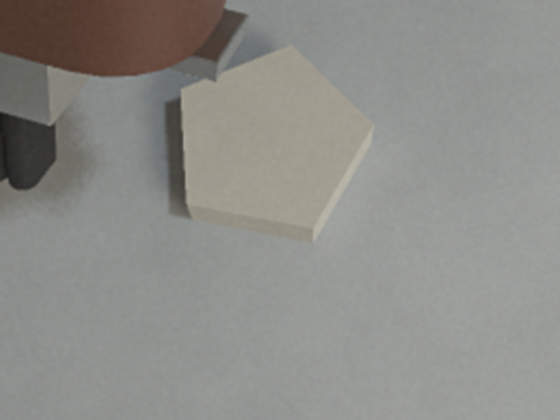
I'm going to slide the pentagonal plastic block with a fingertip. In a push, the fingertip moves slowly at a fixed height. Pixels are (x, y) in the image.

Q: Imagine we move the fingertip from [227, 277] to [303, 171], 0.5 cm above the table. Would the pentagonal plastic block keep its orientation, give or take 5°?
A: No
